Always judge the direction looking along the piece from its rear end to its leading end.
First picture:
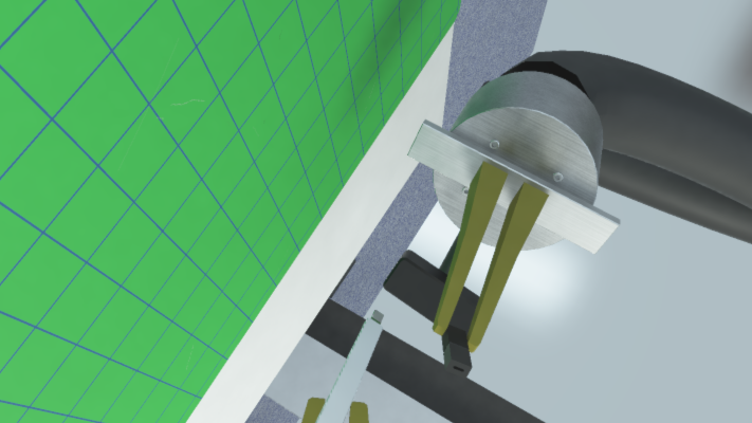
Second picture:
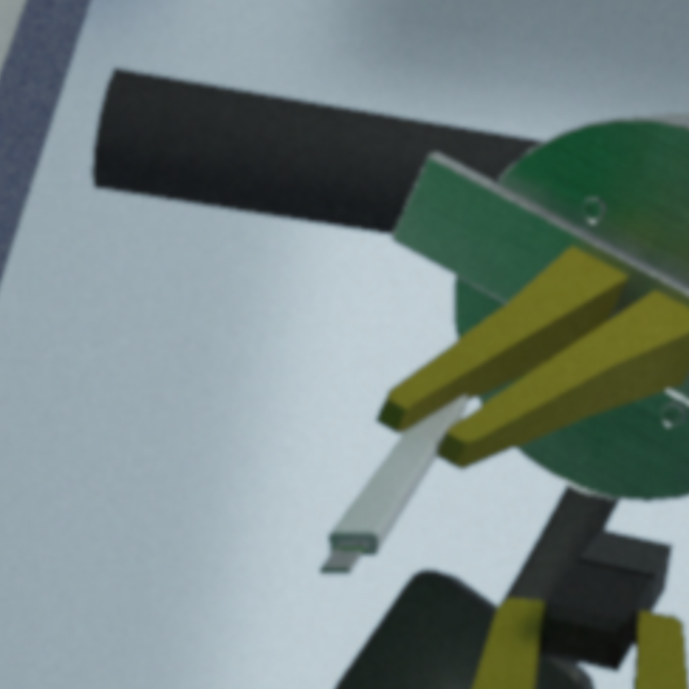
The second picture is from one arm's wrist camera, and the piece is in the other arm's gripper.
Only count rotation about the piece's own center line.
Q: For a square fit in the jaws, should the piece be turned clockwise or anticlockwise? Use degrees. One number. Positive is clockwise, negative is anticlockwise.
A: -26
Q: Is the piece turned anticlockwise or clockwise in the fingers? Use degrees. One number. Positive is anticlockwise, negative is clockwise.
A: -26
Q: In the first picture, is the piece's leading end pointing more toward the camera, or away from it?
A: Away
